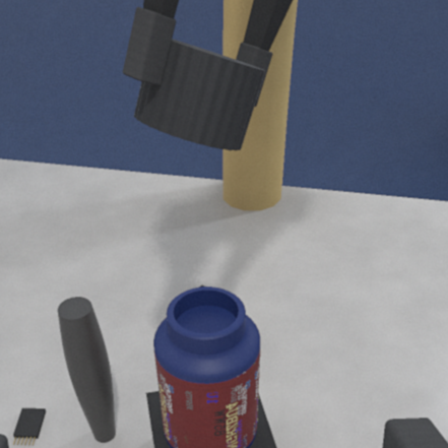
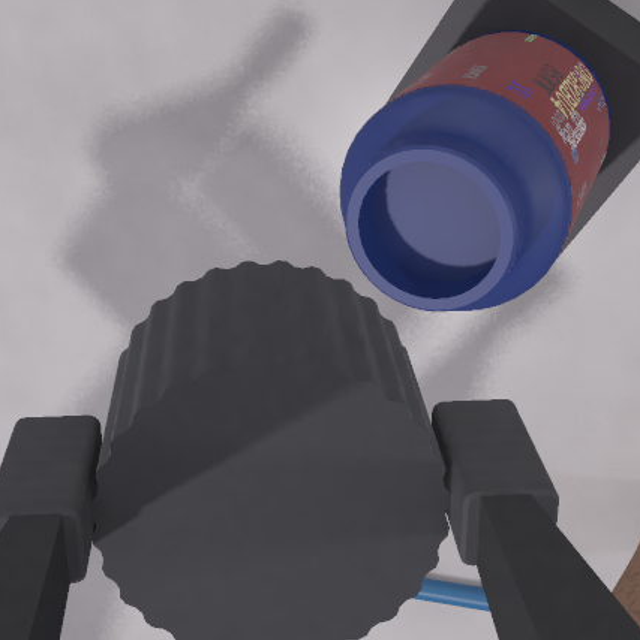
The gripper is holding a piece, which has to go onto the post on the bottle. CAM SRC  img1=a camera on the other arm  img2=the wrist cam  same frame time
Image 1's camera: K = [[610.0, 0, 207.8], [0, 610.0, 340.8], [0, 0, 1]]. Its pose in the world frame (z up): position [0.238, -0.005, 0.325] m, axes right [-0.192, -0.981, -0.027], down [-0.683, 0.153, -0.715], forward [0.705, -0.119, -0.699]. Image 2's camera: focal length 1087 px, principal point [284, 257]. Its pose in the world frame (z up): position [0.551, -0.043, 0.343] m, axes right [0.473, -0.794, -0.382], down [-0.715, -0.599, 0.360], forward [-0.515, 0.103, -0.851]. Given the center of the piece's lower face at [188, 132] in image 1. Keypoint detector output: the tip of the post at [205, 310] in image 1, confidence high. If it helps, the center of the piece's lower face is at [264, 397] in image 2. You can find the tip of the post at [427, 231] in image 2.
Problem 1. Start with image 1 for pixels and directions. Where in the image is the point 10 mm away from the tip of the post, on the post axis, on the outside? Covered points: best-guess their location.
[205, 294]
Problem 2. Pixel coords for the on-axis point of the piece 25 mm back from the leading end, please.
[206, 62]
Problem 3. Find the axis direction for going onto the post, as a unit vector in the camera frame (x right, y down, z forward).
[0.03, 0.71, 0.70]
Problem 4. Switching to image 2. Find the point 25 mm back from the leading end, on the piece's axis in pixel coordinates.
[270, 501]
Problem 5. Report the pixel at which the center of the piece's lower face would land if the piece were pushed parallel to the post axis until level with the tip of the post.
[429, 203]
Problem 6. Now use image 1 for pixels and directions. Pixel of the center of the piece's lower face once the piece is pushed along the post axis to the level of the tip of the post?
[197, 304]
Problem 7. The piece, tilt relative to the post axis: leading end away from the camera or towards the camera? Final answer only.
towards
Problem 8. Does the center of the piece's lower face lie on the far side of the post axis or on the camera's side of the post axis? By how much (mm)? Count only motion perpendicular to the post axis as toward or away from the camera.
far side, 4.9 mm
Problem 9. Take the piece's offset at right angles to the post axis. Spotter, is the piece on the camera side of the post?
No
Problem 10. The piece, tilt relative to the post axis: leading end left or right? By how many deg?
left, 18.7 deg
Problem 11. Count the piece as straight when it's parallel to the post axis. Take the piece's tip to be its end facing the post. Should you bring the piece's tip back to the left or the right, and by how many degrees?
The right, 18.7°
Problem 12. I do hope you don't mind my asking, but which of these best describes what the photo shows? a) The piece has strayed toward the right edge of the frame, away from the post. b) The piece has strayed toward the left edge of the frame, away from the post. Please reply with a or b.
b
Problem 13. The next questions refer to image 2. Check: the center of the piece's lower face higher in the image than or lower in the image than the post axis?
higher
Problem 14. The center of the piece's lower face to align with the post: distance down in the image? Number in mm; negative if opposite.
+6.3
